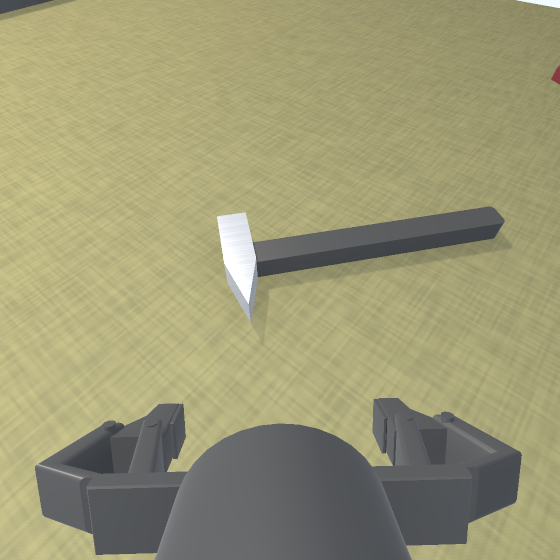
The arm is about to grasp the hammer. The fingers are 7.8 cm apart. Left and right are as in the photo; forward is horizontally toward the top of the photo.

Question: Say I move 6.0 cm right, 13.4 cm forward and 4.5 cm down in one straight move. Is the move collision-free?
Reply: Yes.

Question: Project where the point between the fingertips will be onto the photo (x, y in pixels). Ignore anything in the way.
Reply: (361, 254)

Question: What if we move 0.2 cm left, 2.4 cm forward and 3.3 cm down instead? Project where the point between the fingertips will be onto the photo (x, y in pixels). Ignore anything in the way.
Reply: (276, 393)

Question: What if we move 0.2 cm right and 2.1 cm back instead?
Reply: (285, 474)

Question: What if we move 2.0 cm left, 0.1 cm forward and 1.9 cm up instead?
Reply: (226, 398)

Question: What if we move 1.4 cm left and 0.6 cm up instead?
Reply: (243, 412)
